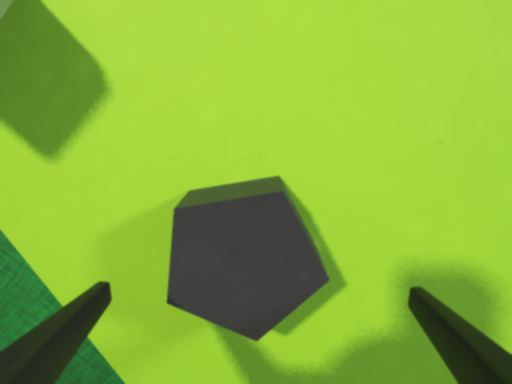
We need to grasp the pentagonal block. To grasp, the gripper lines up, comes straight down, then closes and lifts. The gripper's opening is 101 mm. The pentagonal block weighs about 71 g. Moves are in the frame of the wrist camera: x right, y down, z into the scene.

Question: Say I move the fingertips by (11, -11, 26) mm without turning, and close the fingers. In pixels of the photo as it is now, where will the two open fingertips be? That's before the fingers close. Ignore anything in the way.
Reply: (165, 245) and (404, 249)

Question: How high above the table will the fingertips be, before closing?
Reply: 16 mm

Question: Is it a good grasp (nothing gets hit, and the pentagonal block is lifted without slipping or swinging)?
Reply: Yes.

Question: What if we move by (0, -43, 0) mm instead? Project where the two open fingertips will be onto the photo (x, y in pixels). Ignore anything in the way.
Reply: (110, 166) and (408, 169)

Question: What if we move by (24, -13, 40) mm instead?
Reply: (201, 237) and (417, 240)
